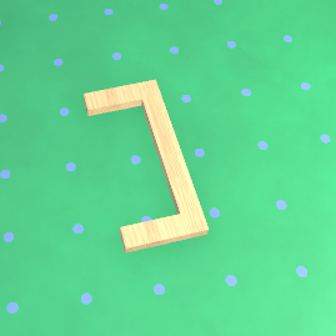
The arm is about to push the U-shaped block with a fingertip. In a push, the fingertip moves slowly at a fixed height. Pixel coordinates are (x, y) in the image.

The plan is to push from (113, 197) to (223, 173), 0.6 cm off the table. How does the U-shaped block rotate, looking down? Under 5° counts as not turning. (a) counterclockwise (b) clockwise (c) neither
a
